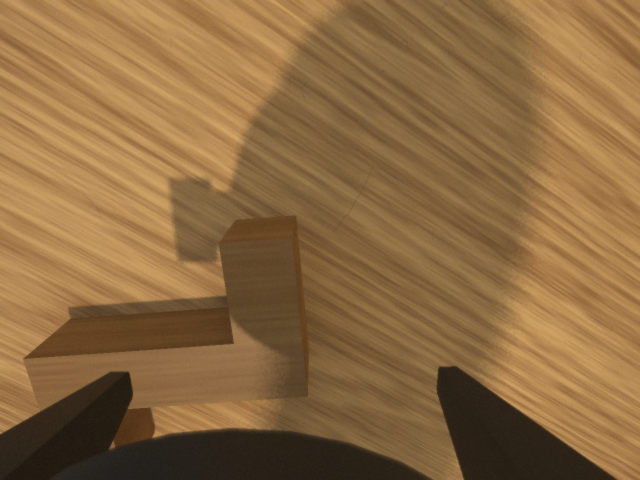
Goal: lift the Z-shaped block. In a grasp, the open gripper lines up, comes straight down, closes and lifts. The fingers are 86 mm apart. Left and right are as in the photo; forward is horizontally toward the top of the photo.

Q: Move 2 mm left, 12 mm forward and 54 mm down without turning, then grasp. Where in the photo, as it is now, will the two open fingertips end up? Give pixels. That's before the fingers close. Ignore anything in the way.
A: (180, 270) and (397, 267)

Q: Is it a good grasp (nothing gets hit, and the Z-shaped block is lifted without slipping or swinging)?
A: Yes

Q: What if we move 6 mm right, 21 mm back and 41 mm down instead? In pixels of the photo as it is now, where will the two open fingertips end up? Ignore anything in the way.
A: (198, 364) and (418, 361)

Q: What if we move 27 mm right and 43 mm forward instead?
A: (214, 234) and (557, 229)

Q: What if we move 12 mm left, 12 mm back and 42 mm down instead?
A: (150, 341) and (373, 338)

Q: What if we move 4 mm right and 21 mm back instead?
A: (155, 442) and (445, 437)
